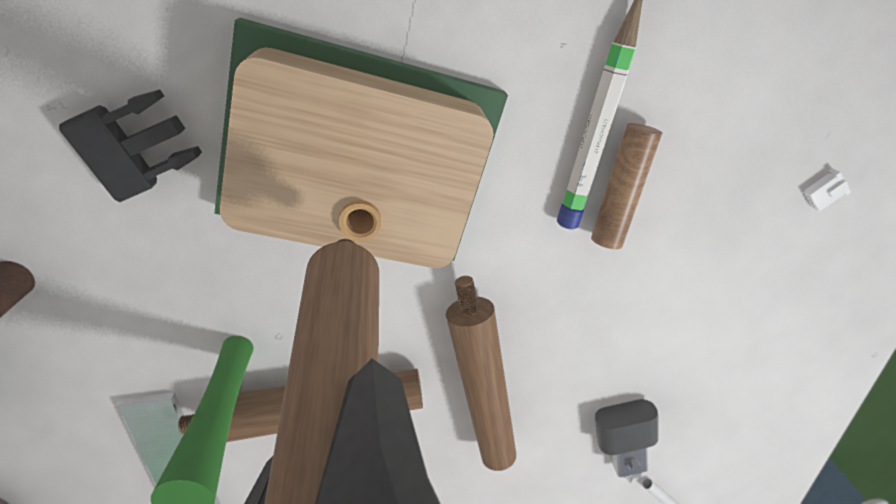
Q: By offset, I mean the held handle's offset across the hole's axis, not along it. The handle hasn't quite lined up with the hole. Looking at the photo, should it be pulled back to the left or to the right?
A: It should be pulled back to the right.
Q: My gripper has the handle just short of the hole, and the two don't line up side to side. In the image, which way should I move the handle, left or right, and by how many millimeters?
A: Right, 4 mm
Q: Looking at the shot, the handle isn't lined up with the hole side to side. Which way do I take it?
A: Right
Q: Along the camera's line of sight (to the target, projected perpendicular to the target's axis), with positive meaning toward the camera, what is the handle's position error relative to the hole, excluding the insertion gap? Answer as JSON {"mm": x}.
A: {"mm": -2}
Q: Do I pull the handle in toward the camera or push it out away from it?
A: Pull it in toward the camera, 2 mm.
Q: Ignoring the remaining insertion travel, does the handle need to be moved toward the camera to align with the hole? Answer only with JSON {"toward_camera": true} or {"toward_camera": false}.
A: {"toward_camera": true}
